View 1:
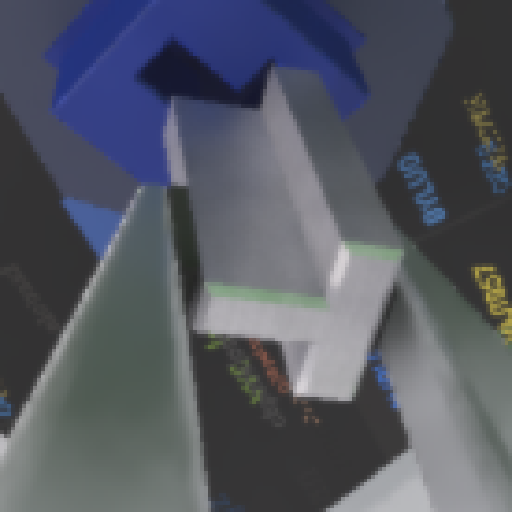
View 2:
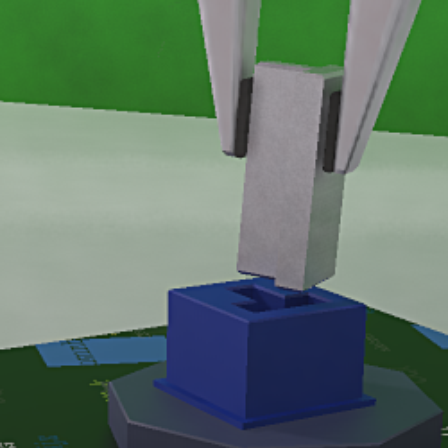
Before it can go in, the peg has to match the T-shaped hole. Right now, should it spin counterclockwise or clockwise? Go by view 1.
clockwise
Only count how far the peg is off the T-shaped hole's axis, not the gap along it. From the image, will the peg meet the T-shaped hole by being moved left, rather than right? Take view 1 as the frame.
Yes
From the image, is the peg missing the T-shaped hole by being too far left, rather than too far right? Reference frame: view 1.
No
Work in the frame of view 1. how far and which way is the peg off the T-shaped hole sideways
2.7 mm right
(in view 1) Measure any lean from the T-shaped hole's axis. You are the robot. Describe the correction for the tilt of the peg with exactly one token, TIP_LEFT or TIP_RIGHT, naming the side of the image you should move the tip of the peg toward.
TIP_RIGHT
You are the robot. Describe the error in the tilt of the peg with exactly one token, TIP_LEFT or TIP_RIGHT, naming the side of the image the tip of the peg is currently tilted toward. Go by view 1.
TIP_LEFT
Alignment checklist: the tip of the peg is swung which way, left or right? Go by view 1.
left
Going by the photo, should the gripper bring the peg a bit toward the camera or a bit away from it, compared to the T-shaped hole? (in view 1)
A bit toward the camera, 1.2 mm.
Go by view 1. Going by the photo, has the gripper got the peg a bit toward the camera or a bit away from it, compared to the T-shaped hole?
A bit away from the camera, 1.2 mm.
